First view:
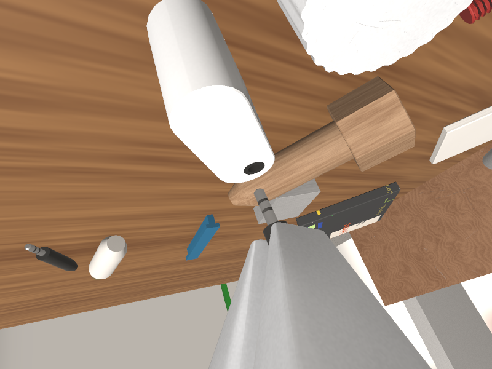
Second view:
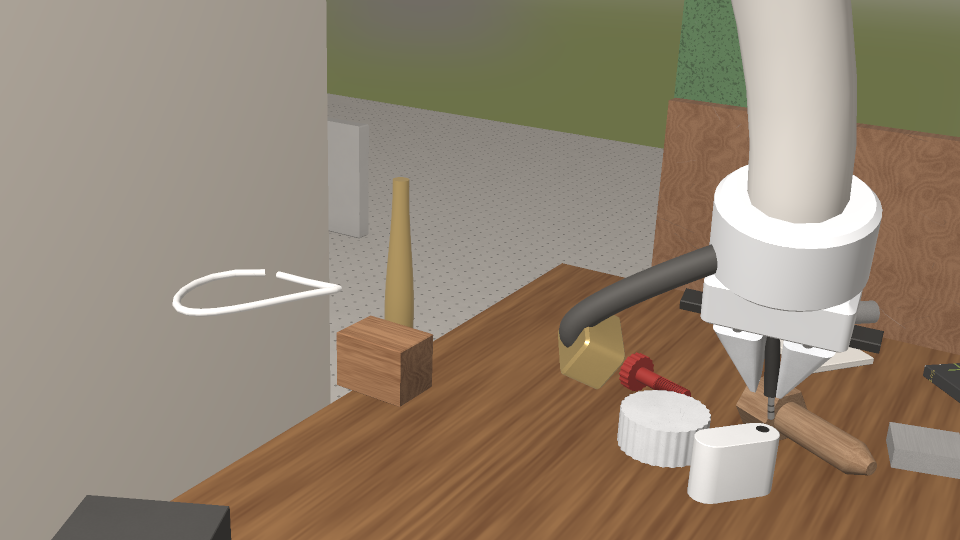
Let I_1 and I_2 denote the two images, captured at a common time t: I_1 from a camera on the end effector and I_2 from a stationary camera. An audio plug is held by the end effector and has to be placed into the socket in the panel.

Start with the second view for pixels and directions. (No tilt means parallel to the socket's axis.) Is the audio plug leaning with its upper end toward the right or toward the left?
Its upper end is leaning toward the left.

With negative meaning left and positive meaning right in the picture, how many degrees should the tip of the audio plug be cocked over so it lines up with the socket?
-6°

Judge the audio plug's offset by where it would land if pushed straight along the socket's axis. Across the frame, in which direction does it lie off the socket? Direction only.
right

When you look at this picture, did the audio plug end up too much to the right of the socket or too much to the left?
right
